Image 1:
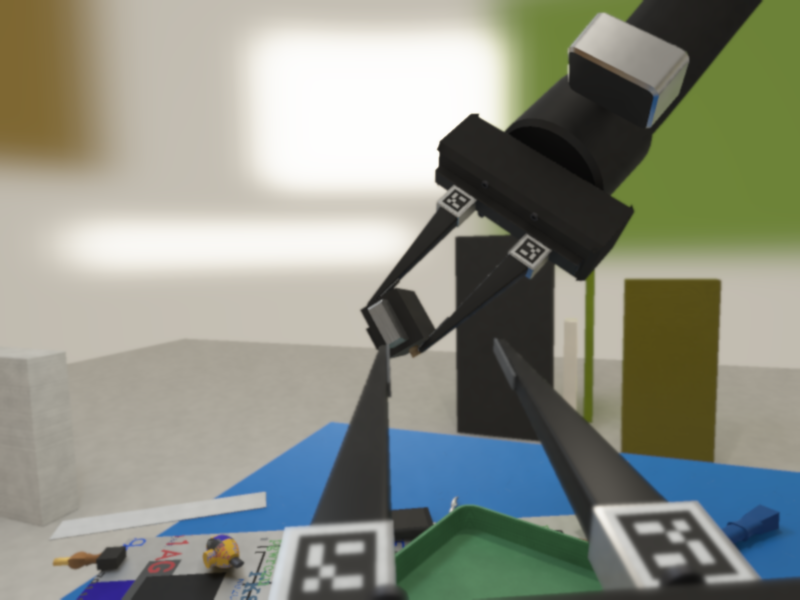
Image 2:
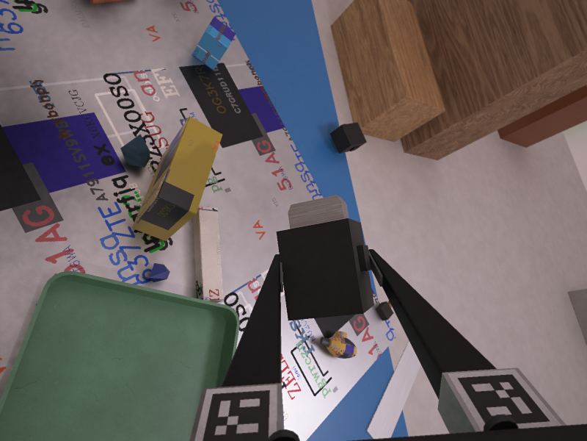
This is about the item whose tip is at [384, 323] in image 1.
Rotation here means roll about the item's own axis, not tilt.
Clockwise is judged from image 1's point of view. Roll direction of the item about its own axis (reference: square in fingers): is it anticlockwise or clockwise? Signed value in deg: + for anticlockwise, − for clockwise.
-23.0

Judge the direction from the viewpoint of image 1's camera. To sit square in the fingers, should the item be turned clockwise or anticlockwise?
anticlockwise

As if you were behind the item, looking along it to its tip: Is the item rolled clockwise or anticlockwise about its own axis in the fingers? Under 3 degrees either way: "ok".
anticlockwise
